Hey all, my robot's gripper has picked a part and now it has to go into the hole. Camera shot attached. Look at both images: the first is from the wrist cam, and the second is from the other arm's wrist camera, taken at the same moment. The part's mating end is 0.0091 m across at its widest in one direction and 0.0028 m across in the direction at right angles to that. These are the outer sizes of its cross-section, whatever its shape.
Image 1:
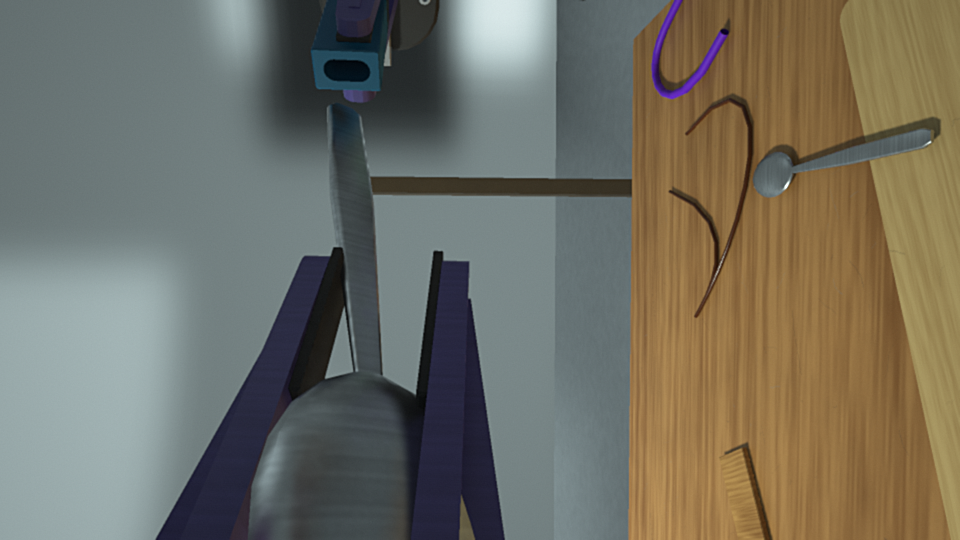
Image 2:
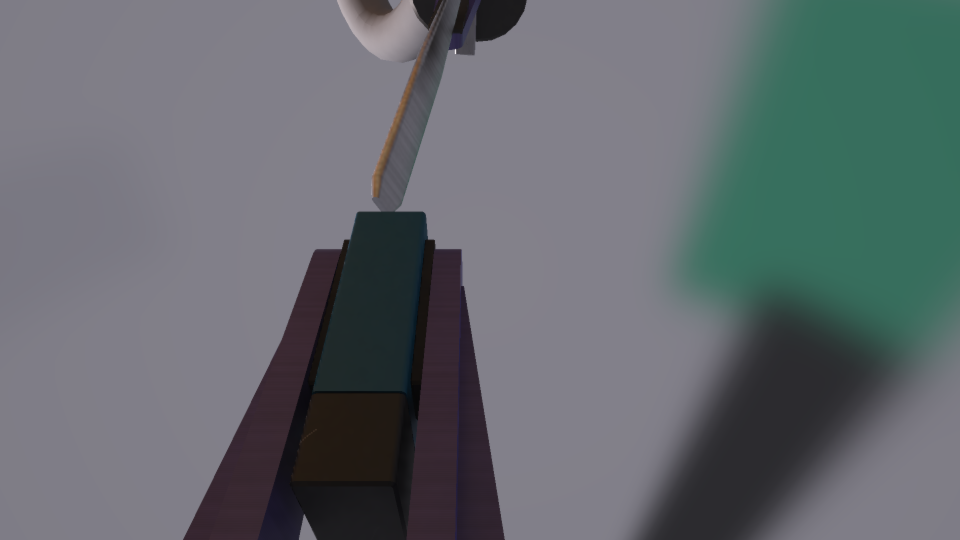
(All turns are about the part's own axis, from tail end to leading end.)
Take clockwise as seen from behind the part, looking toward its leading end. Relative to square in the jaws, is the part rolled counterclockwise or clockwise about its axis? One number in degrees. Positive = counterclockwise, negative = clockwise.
-26
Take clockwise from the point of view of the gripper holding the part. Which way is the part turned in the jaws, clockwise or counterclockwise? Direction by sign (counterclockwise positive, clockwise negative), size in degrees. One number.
-26
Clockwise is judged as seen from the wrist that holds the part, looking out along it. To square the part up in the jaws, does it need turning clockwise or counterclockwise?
counterclockwise
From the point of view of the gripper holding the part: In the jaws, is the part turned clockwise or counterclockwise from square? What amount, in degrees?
26 degrees clockwise
